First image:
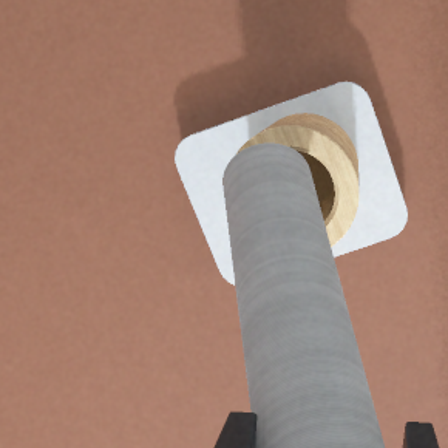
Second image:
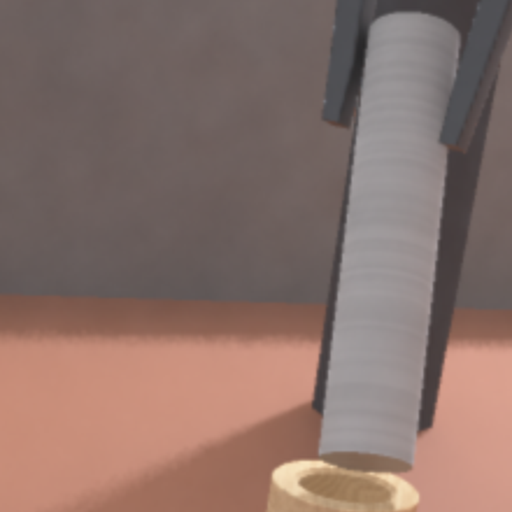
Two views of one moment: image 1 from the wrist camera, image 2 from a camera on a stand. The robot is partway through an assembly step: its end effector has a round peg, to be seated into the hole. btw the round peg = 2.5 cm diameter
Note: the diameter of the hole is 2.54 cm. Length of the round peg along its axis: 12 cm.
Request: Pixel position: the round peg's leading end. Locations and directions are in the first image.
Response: [267, 180]

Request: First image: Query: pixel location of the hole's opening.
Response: [292, 193]

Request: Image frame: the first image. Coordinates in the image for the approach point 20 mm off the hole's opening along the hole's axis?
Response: [286, 205]

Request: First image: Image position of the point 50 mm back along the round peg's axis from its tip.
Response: [291, 301]

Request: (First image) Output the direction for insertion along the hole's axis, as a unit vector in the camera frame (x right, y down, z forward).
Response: [-0.04, -0.27, 0.96]

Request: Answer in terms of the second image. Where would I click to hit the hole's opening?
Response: [345, 484]

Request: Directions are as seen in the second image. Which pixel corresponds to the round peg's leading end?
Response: [365, 462]

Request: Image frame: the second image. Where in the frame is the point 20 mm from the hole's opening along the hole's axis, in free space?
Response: [357, 413]

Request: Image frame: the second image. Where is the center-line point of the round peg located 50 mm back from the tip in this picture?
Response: [386, 280]

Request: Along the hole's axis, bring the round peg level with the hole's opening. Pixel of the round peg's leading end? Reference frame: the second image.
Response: [360, 495]

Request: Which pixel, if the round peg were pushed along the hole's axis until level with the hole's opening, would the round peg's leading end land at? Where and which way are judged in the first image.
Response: [270, 176]

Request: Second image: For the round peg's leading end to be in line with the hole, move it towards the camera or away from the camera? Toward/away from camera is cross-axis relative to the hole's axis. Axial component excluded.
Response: away

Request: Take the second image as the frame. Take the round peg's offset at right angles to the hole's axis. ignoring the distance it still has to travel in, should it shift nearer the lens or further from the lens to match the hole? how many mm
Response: further from the lens, 6.8 mm

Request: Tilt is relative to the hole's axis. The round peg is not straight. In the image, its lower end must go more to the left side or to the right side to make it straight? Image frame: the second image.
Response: left

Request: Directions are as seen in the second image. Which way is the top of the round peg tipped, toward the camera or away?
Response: away

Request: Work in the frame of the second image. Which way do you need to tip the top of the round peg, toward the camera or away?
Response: toward
